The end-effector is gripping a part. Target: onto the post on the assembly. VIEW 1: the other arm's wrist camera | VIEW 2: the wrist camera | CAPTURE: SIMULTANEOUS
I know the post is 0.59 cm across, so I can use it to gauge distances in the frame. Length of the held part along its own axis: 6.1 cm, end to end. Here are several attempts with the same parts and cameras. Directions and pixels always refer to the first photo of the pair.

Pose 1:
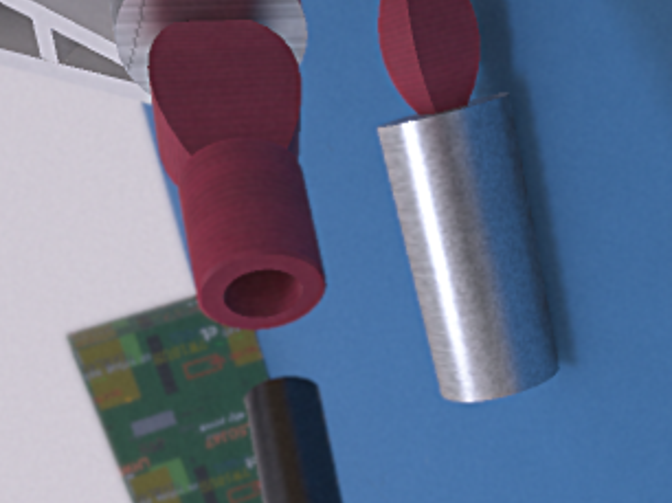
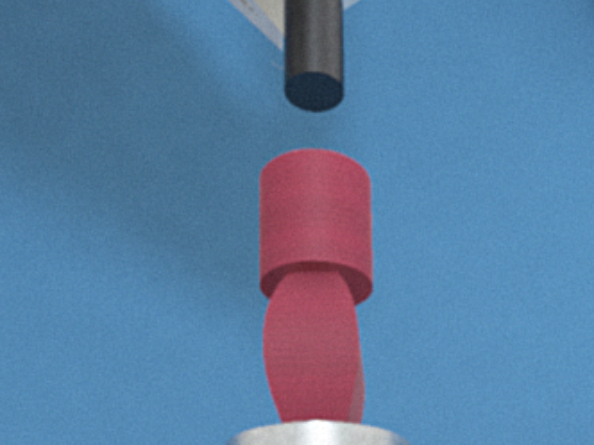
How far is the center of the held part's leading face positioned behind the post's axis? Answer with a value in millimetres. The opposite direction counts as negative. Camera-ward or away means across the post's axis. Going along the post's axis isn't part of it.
0.0
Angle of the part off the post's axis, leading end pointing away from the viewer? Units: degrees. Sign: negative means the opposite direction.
0

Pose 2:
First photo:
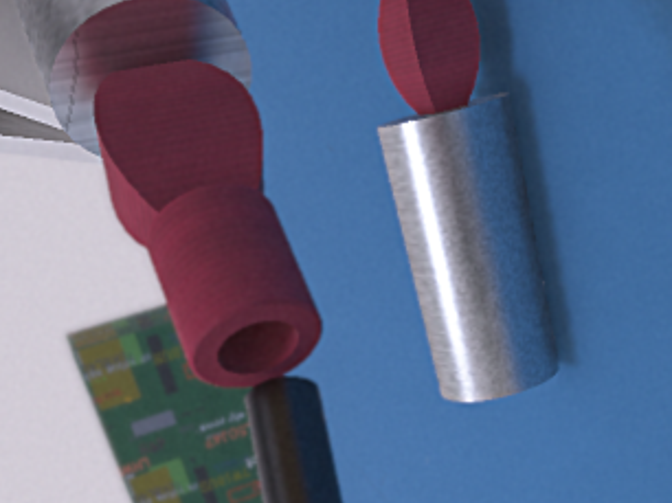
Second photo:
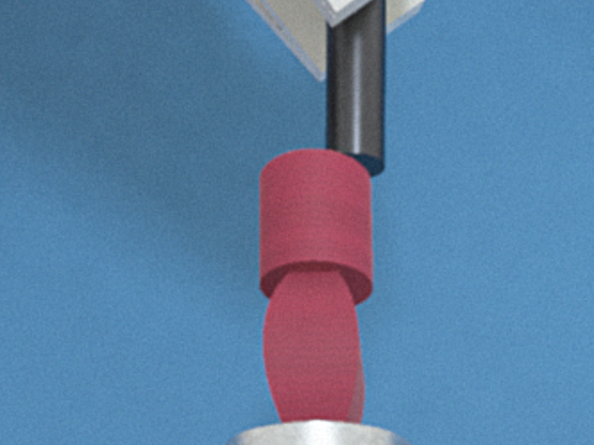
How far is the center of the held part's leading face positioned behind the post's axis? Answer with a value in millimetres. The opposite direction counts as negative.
-3.8
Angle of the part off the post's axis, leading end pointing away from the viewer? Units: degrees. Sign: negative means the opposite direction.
-1
